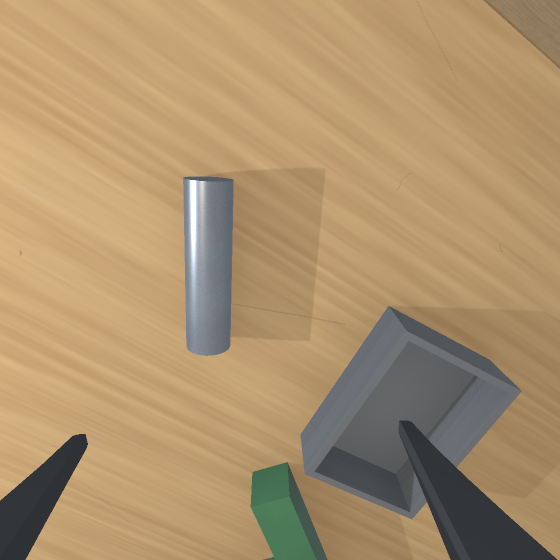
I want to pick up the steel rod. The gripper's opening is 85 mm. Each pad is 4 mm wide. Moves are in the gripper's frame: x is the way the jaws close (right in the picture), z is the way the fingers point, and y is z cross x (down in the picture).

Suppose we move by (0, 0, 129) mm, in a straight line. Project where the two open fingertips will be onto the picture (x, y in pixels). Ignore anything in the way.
(183, 282) and (330, 276)

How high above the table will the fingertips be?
-12 mm

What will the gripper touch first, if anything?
The table

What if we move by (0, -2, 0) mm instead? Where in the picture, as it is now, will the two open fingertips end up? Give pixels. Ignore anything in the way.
(85, 432) and (399, 418)

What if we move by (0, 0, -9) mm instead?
(71, 464) and (409, 450)

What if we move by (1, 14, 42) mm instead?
(144, 391) and (366, 382)

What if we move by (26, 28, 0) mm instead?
(192, 513) and (478, 500)

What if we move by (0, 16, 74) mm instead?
(163, 355) and (348, 347)

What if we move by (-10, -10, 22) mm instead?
(79, 364) and (349, 353)

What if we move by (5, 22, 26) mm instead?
(143, 439) and (386, 429)

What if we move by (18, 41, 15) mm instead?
(182, 505) and (431, 494)
